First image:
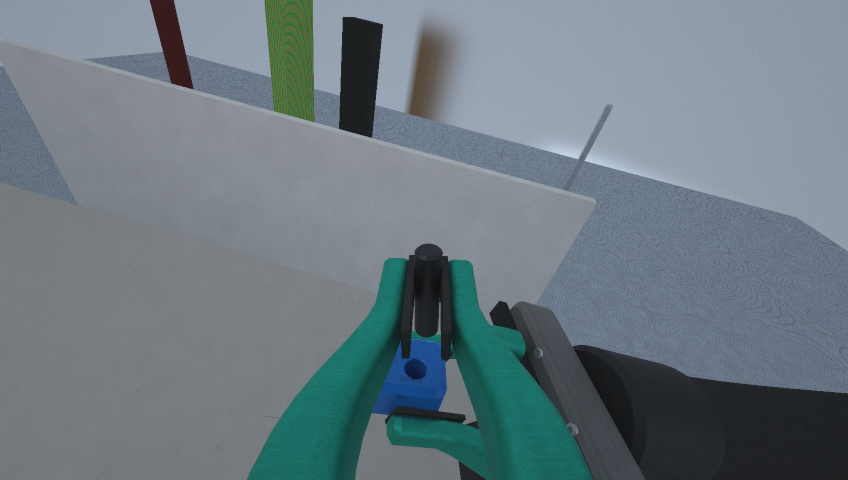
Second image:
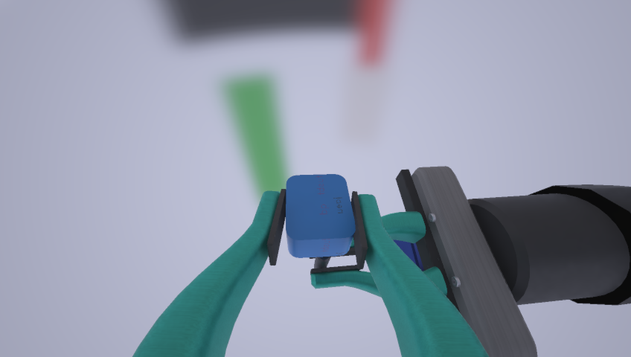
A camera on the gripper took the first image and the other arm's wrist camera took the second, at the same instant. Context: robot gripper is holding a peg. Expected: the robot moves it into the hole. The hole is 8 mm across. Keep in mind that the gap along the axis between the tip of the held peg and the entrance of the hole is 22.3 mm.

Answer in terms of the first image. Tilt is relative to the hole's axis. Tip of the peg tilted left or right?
Right
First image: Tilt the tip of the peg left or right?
Left
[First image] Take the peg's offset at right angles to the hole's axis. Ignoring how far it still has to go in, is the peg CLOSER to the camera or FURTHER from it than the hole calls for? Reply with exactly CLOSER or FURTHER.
CLOSER
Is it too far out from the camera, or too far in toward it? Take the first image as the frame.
Too far in toward the camera, 2 mm.
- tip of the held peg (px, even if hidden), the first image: x=426, y=329
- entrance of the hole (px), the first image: x=415, y=368
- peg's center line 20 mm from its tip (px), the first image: x=427, y=280
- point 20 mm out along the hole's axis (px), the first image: x=426, y=331
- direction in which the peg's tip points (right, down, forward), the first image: [-0.02, 0.83, 0.56]
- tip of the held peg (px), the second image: x=324, y=253
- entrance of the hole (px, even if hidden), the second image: x=324, y=231
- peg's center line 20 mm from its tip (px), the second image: x=321, y=262
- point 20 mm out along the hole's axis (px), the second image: x=321, y=252
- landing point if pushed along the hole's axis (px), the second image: x=327, y=230
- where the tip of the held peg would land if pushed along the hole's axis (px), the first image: x=413, y=371
